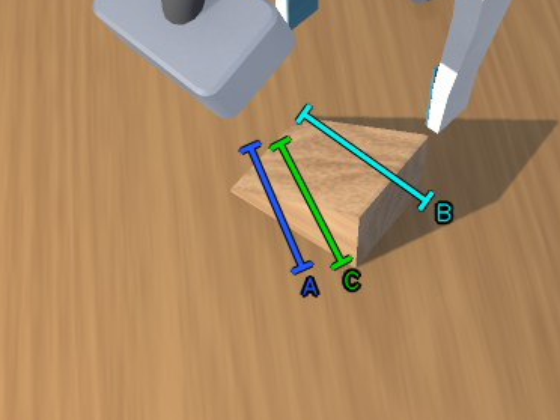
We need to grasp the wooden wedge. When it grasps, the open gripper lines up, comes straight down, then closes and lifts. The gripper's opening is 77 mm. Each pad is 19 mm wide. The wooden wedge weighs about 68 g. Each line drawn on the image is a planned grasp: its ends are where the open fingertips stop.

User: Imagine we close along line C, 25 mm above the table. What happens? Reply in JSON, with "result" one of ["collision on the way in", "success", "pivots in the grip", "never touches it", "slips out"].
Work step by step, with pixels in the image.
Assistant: Open fingertips: (280, 143) and (341, 262)
Way in: clear.
The fingers overlap it by 18 mm from their tips.
They meet a corner or a slope.
That's too steep for friction to hold.
Answer: {"result": "slips out"}
